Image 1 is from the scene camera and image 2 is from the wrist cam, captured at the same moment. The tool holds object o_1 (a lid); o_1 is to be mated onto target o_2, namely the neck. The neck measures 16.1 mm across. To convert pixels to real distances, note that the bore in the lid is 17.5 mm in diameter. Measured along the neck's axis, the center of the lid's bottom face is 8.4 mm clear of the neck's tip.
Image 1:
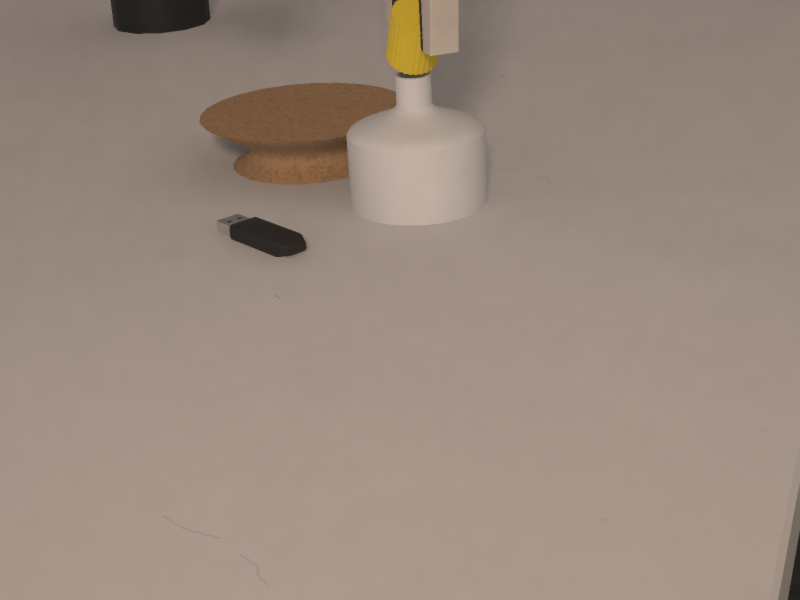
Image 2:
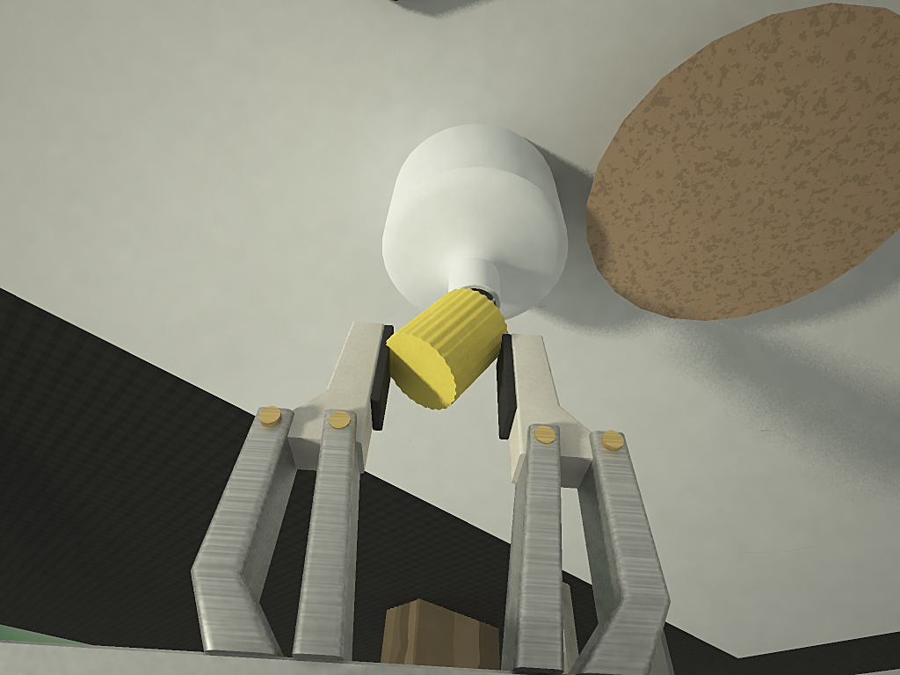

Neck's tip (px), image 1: [412, 74]
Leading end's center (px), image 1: [412, 55]
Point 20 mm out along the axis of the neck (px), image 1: [410, 29]
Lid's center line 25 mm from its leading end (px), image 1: [418, 14]
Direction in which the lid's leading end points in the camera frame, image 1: [-0.10, 0.57, 0.82]
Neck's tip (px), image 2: [474, 305]
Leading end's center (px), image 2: [473, 324]
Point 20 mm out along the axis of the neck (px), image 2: [473, 352]
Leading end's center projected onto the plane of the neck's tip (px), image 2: [473, 305]
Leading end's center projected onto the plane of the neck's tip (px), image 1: [413, 74]

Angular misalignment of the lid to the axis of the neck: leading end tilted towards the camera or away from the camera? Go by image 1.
Away

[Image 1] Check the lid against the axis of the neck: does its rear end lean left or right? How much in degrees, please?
Right, 8.3°
